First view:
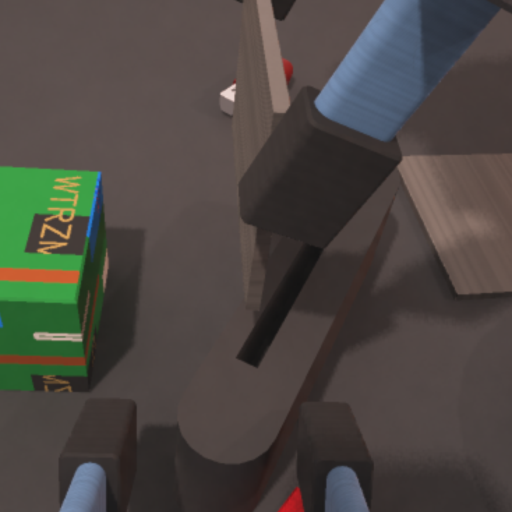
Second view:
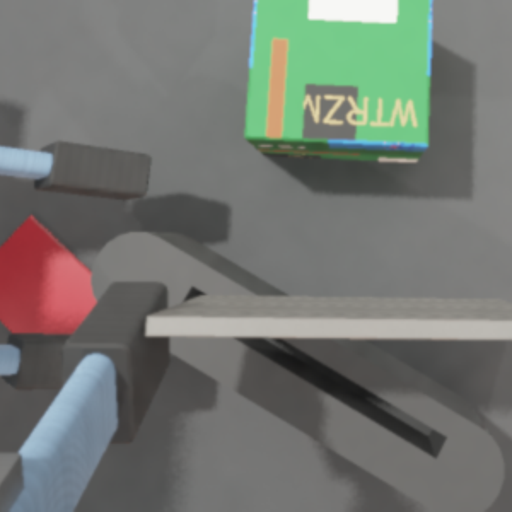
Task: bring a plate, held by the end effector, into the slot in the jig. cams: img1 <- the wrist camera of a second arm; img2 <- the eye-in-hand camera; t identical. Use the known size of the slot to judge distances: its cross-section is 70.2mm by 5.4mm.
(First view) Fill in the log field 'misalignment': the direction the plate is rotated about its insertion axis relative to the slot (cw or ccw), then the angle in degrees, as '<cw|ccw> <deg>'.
ccw 29
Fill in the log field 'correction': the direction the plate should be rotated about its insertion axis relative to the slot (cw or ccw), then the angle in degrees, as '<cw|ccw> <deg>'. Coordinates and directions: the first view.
cw 29
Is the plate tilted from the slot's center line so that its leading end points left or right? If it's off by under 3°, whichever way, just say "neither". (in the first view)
neither
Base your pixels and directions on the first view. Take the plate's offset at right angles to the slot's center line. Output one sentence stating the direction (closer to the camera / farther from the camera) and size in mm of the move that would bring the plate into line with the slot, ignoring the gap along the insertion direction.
Move it 5.4 mm closer to the camera.
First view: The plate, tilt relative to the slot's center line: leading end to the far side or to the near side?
near side
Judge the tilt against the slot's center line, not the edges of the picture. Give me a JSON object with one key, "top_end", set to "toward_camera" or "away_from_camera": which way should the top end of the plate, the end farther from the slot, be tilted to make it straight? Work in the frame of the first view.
{"top_end": "toward_camera"}
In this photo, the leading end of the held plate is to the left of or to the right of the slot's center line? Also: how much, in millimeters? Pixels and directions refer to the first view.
left, 18.0 mm
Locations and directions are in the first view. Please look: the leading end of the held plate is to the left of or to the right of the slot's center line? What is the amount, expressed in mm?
left, 18.0 mm
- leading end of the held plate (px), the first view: (243, 205)
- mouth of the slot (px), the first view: (305, 260)
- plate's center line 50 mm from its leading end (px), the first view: (266, 16)
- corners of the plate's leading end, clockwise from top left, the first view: (231, 126), (242, 126), (259, 311), (245, 311)
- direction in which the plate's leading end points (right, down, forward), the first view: [-0.08, 0.71, 0.70]
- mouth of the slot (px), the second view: (312, 371)
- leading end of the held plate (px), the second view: (352, 303)
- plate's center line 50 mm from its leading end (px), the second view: (358, 328)
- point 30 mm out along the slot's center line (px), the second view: (302, 397)
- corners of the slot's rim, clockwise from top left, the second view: (192, 285), (447, 437), (436, 459), (179, 306)
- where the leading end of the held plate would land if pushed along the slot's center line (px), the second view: (352, 300)
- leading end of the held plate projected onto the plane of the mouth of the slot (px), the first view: (239, 232)
